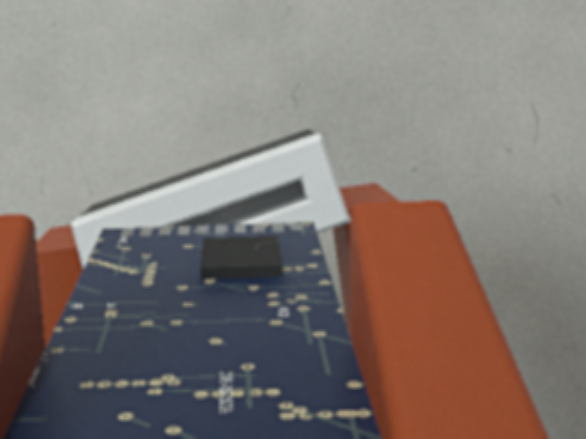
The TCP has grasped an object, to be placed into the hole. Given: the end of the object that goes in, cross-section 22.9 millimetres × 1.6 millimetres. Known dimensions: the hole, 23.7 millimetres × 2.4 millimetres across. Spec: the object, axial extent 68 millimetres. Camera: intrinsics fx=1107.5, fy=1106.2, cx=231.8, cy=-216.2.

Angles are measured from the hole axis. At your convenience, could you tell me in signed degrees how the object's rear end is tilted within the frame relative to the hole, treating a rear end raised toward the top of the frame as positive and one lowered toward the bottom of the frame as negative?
-6.3°

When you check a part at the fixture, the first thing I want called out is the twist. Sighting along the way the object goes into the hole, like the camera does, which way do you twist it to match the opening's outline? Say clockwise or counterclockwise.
counterclockwise
